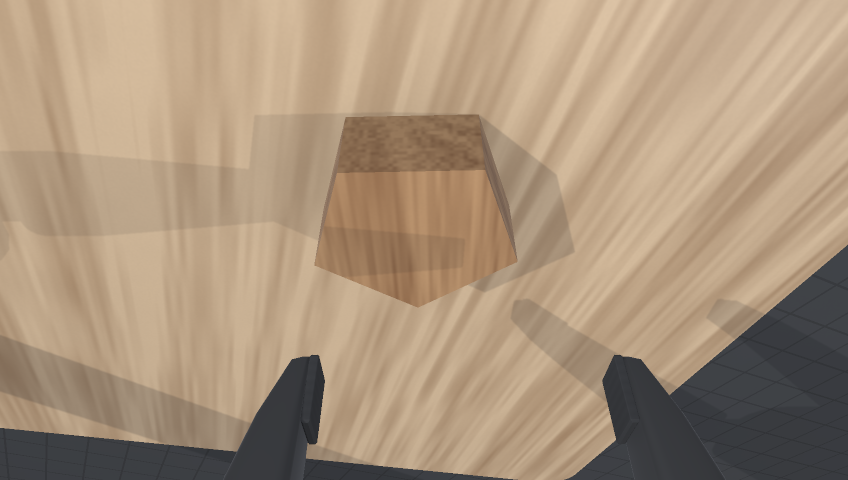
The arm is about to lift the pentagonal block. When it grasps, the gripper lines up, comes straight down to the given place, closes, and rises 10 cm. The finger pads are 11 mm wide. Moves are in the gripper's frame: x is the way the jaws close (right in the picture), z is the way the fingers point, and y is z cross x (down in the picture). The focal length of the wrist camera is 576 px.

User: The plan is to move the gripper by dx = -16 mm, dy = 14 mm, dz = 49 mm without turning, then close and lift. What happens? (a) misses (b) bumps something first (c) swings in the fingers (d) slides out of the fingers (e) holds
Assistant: d

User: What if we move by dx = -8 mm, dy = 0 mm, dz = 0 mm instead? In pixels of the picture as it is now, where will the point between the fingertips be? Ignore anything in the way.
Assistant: [429, 367]

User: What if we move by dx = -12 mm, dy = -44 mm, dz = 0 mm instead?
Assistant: [407, 230]

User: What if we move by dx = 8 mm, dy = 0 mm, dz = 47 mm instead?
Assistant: [484, 217]

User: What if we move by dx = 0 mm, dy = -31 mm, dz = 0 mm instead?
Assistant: [475, 276]

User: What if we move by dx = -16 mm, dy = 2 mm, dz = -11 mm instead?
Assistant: [390, 417]

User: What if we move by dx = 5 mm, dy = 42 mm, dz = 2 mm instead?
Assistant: [473, 438]

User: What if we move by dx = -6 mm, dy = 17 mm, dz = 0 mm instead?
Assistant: [434, 404]

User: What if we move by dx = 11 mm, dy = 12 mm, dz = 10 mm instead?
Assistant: [505, 357]
